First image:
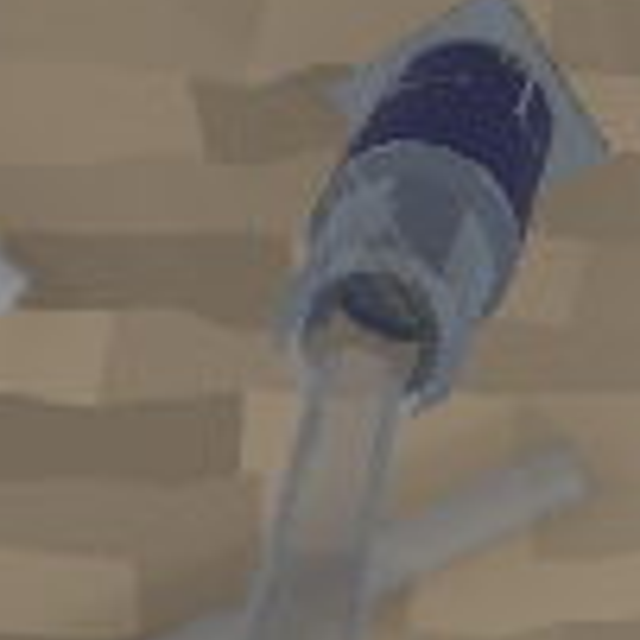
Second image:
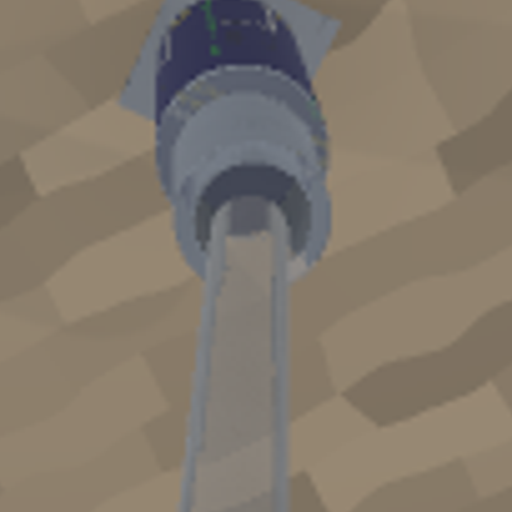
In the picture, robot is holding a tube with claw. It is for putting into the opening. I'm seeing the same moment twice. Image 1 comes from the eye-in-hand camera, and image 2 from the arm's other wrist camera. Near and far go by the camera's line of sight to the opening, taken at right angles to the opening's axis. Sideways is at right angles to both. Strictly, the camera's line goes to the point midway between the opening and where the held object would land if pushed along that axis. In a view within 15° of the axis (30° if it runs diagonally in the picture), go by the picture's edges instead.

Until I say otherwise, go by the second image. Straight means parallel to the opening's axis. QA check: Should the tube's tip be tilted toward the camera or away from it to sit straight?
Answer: The tip should be tilted 2° away from the camera.

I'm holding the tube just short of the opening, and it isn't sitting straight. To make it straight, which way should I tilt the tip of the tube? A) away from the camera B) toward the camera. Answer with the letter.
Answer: A

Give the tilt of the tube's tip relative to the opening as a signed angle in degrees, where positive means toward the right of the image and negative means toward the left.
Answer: +4°

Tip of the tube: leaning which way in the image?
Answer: Right

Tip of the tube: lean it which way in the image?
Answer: Left

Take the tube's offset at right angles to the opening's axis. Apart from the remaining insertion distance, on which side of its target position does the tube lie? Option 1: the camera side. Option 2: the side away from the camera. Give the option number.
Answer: 1
